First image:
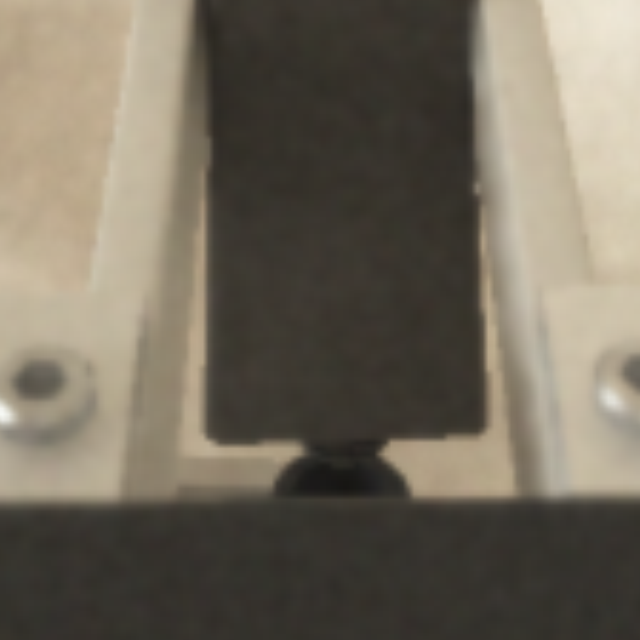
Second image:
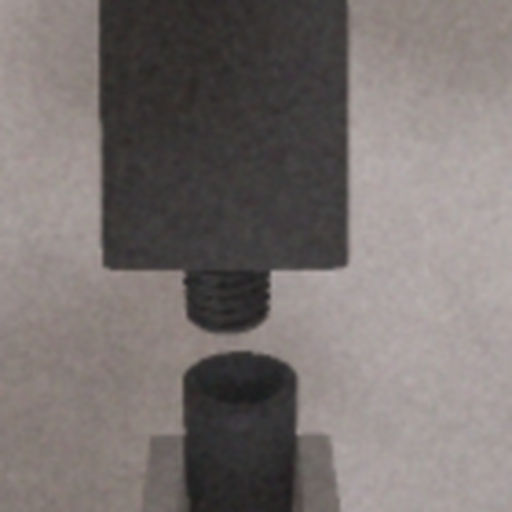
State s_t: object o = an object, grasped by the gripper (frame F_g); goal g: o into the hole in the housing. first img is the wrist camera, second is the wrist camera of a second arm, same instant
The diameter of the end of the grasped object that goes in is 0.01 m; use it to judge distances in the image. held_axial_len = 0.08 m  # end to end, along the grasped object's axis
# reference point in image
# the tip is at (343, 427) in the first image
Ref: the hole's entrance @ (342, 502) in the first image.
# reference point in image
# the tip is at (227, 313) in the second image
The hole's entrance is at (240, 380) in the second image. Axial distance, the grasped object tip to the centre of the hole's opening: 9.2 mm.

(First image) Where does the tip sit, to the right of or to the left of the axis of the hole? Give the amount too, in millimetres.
0 mm

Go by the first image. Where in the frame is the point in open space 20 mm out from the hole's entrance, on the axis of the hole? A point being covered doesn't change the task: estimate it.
(351, 359)

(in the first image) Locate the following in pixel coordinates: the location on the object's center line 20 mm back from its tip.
(340, 275)

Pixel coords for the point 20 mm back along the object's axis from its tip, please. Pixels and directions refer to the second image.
(225, 145)

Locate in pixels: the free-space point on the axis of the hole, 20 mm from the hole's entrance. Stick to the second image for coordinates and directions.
(240, 224)

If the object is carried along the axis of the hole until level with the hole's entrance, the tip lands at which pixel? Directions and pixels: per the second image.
(228, 381)

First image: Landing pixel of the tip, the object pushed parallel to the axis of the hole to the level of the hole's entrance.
(339, 490)

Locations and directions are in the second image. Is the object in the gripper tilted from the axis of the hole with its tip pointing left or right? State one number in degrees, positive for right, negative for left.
0
